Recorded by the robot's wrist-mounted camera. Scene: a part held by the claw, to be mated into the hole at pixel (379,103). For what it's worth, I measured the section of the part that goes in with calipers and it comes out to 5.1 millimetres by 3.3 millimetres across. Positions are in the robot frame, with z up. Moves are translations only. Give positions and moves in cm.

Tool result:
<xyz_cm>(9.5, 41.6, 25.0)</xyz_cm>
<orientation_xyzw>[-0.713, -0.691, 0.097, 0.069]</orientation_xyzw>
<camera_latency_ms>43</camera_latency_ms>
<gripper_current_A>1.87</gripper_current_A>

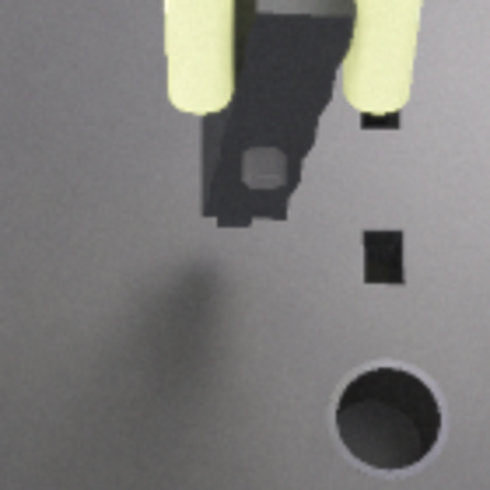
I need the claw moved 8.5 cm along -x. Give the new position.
(1.0, 41.6, 25.0)
